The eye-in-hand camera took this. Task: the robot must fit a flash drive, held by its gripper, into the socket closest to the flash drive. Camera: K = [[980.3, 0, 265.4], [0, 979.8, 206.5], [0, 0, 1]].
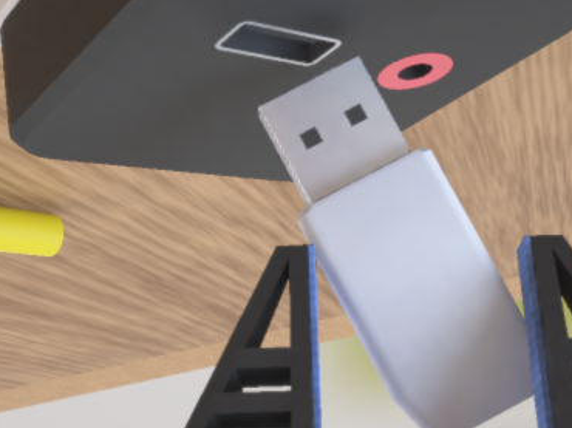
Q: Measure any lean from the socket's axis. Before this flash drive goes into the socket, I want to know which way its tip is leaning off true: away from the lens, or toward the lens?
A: Toward the lens
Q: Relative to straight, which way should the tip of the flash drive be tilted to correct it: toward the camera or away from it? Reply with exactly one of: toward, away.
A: away
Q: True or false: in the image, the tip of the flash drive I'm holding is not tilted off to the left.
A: False
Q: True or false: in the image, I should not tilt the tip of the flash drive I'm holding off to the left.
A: True
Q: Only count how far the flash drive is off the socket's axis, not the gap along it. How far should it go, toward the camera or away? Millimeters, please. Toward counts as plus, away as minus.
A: +2.3 mm
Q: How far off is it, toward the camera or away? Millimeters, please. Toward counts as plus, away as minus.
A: -2.3 mm
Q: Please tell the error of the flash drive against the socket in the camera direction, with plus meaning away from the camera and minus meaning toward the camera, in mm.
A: +2.3 mm
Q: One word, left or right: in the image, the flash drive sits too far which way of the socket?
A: right
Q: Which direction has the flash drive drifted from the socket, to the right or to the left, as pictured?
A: It has drifted to the right.
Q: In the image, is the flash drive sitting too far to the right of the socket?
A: Yes
